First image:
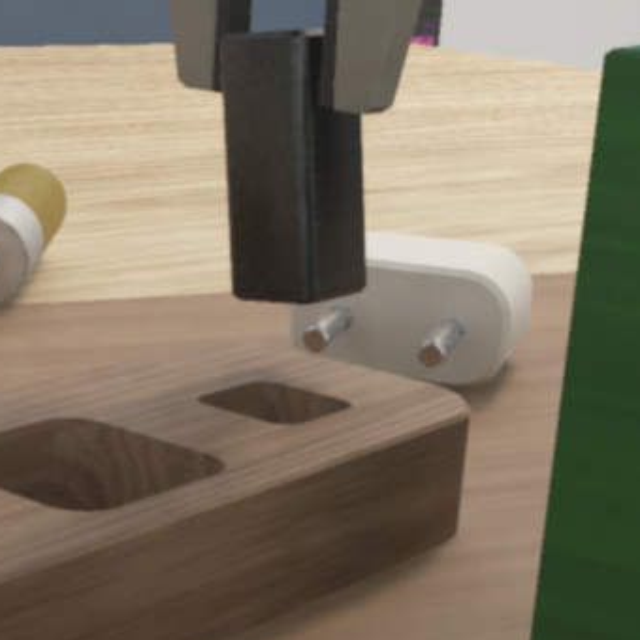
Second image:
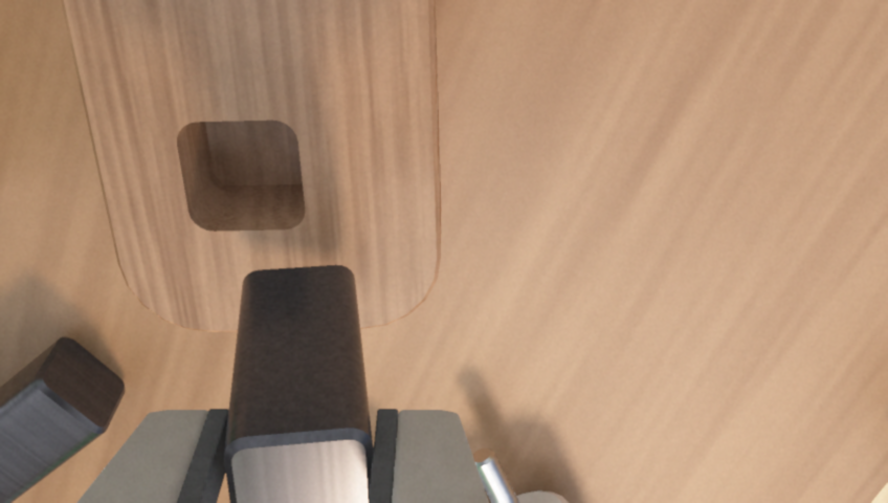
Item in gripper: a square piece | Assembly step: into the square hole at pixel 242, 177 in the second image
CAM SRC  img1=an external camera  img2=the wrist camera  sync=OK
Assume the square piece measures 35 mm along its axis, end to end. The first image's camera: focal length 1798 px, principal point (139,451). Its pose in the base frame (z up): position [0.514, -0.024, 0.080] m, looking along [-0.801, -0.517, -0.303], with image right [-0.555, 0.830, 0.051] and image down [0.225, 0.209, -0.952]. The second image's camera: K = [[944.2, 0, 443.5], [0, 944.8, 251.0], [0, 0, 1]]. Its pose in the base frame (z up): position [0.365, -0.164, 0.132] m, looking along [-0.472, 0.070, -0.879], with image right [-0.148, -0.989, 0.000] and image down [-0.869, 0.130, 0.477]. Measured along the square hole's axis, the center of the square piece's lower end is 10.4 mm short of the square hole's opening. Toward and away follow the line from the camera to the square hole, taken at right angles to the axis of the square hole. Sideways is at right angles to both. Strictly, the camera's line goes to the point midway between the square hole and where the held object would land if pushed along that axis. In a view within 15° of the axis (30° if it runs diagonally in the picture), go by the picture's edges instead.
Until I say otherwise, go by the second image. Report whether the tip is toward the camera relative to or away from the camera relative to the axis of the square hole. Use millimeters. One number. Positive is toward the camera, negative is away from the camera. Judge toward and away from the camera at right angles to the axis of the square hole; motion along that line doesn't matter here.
-11
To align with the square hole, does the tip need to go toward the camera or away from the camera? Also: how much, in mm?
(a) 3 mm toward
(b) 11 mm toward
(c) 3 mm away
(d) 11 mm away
b
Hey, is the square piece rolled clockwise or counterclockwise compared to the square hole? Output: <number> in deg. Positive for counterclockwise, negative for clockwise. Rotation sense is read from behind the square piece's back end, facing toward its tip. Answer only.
-1
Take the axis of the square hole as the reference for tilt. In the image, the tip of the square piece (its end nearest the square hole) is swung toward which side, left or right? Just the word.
left
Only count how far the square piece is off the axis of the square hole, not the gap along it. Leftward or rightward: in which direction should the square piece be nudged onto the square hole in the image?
Leftward
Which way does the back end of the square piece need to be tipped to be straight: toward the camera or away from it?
The back end needs to be tipped away from the camera.
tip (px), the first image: (299,295)
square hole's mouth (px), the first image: (274,402)
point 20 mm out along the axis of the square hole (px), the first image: (286,247)
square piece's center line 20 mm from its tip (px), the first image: (293,145)
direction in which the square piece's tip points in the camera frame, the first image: [0.06, 0.97, 0.23]
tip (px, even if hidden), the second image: (301,312)
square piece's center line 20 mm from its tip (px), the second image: (302,404)
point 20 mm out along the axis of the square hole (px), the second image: (209,248)
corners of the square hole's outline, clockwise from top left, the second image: (173,122), (295,119), (307,229), (191,231)
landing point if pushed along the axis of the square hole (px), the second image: (311,272)
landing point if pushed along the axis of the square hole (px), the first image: (293,370)
